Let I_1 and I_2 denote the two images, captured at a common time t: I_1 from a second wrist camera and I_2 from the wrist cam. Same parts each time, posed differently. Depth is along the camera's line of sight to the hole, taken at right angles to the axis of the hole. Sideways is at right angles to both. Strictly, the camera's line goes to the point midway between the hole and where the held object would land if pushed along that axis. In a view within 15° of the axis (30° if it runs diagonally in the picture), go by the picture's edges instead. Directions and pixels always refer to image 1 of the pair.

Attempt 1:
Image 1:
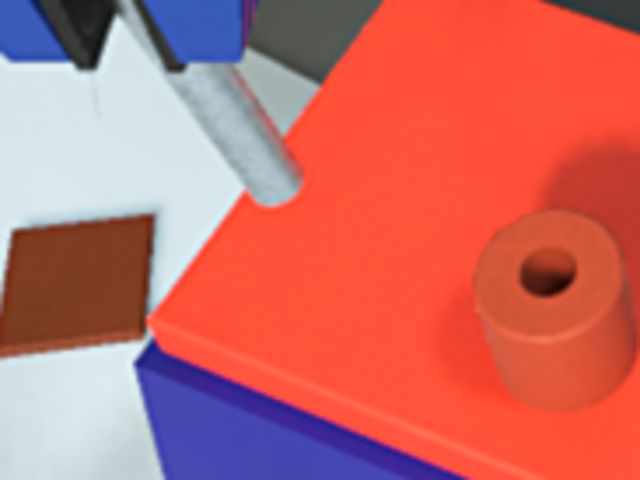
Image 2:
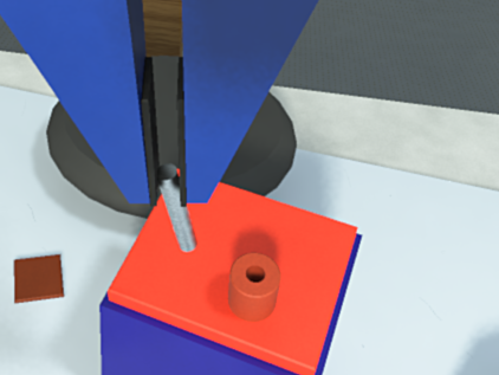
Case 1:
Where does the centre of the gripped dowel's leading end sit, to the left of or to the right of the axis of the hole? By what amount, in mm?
18.6 mm left
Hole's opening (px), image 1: [548, 272]

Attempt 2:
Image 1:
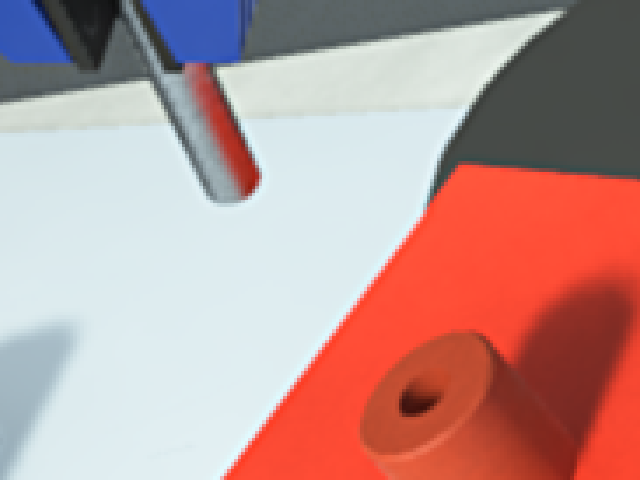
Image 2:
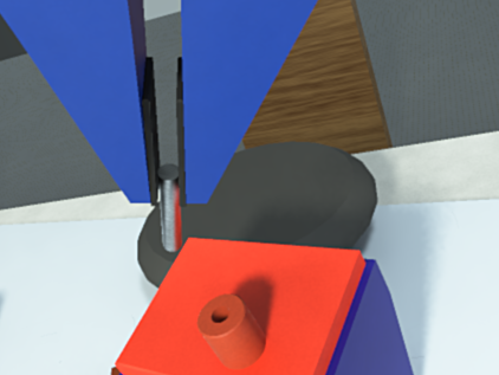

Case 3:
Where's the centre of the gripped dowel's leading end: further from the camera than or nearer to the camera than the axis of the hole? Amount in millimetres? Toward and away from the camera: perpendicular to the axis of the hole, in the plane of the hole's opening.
0.1 mm further

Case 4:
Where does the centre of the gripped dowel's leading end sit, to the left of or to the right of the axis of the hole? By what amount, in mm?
0.0 mm
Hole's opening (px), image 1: [424, 392]

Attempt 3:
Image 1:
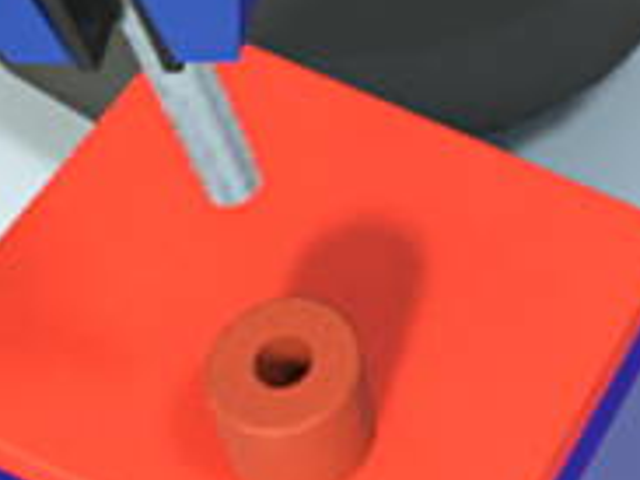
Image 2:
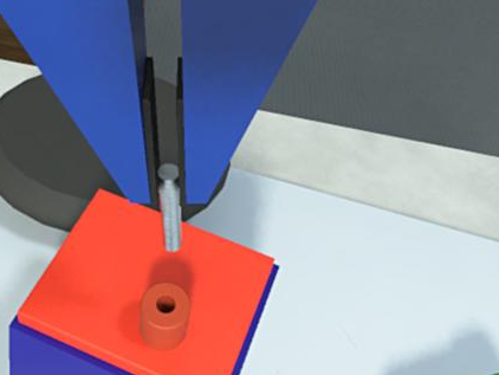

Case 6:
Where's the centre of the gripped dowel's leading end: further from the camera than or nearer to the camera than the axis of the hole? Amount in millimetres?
1.1 mm further

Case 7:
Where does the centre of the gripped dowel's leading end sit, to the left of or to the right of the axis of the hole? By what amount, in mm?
0.4 mm right
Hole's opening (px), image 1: [283, 362]
